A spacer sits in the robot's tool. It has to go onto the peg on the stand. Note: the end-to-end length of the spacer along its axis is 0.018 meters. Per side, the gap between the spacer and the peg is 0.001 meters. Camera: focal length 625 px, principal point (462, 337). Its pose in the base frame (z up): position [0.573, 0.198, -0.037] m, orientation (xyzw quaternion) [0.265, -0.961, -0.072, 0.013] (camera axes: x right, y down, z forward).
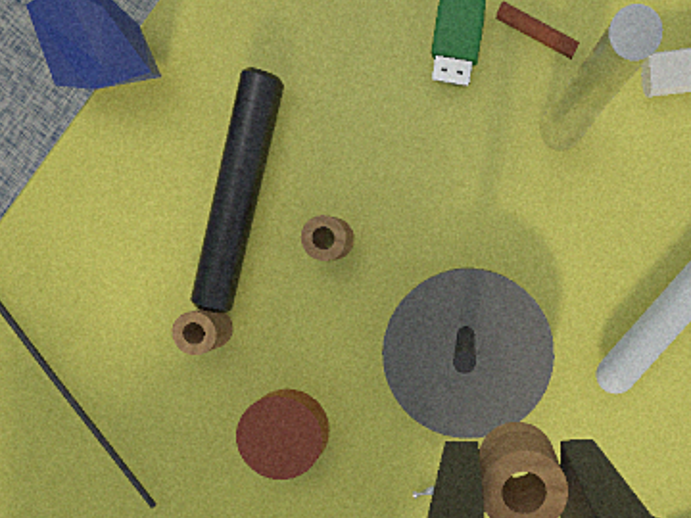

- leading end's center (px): (516, 458)
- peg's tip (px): (464, 362)
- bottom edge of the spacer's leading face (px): (515, 493)
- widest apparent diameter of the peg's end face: 23 px
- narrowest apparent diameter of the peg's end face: 22 px
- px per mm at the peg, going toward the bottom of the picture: 3.3
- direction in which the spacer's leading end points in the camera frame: [0.00, -0.18, 0.98]
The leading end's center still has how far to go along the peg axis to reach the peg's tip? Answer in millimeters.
Can't tell exactly from nearly end-on: roughly 36 to 56 mm. A look from the side would settle it.
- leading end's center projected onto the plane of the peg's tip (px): (504, 402)
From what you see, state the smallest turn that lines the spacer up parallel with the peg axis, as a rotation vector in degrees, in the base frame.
[1, 2, 0]
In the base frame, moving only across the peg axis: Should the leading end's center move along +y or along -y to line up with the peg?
-y
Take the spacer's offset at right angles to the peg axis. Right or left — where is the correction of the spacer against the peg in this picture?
Left
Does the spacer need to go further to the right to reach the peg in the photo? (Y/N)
N
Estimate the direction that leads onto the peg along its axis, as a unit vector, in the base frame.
[0.00, 0.00, -1.00]
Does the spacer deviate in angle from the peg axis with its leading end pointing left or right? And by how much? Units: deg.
1 deg left
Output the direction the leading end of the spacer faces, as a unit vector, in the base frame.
[0.03, -0.02, -1.00]
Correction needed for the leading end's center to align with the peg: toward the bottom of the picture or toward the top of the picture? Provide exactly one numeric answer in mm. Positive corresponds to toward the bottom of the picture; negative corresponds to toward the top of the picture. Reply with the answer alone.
-12
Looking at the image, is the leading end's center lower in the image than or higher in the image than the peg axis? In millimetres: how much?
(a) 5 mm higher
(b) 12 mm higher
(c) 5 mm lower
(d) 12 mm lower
d
